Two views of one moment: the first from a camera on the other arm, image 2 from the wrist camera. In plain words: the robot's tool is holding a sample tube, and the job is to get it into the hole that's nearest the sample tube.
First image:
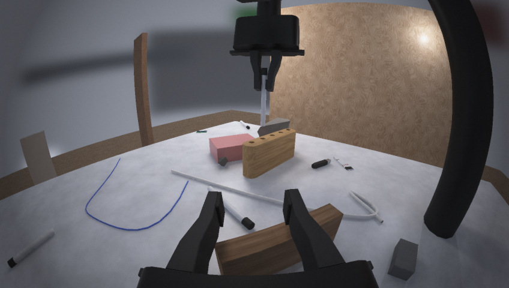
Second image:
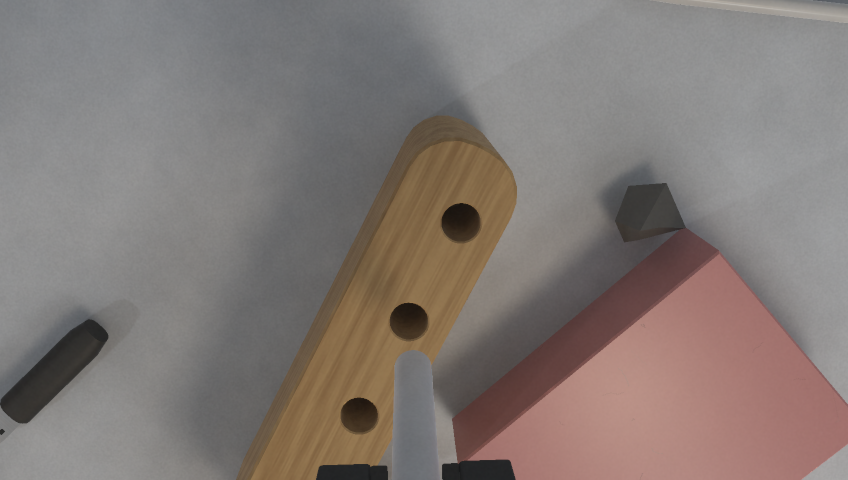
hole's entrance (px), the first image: (262, 138)
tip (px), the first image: (262, 125)
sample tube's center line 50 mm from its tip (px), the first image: (263, 96)
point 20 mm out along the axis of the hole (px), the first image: (262, 127)
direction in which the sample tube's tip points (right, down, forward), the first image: [-0.02, 0.95, 0.32]
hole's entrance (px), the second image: (408, 321)
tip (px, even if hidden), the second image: (413, 365)
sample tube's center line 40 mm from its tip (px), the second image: (415, 453)
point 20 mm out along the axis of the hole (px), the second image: (409, 350)
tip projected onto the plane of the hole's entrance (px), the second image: (412, 332)
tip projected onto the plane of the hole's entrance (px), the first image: (262, 137)
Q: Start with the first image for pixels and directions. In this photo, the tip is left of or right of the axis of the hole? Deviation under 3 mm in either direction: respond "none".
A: none
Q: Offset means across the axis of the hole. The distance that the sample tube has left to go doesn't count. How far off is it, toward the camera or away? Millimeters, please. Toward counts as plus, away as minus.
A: -2.9 mm
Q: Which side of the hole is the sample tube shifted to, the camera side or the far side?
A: The far side, 2.9 mm.
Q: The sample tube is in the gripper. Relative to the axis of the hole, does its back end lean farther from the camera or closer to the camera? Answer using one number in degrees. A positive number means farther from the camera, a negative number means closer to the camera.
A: 1
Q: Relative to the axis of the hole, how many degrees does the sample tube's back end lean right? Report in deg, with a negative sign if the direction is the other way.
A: 0
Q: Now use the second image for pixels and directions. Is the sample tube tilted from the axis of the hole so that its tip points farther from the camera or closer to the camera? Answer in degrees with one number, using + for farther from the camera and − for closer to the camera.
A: -1
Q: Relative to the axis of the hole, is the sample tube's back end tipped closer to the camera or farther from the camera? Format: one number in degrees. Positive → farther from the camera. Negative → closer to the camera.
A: 1
